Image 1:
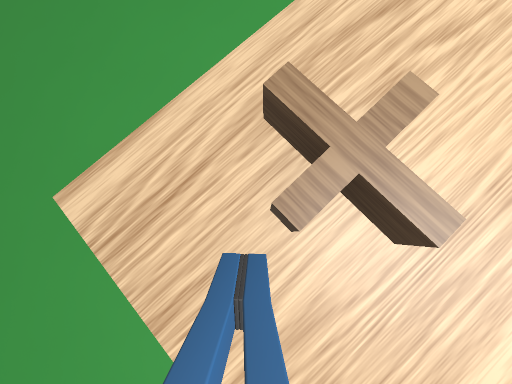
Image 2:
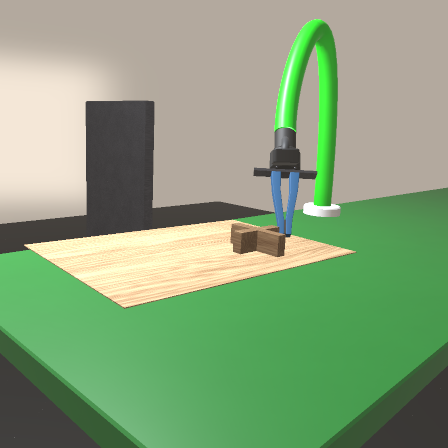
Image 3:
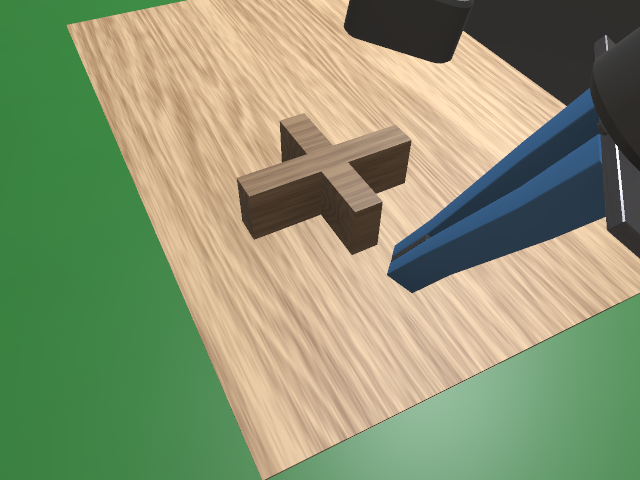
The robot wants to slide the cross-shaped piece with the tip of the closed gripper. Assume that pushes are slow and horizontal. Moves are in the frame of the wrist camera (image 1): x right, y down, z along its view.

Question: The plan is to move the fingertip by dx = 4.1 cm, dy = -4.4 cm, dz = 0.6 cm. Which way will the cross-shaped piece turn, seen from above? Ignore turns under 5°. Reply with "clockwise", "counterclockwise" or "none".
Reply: none

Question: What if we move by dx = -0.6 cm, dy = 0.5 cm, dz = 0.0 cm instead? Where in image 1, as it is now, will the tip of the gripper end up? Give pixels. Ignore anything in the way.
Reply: (232, 276)

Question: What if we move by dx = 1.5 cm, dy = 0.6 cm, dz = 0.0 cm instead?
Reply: (274, 279)

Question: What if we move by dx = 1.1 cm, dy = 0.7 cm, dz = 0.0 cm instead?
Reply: (265, 280)

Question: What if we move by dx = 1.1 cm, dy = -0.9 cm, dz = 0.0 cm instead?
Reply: (265, 249)
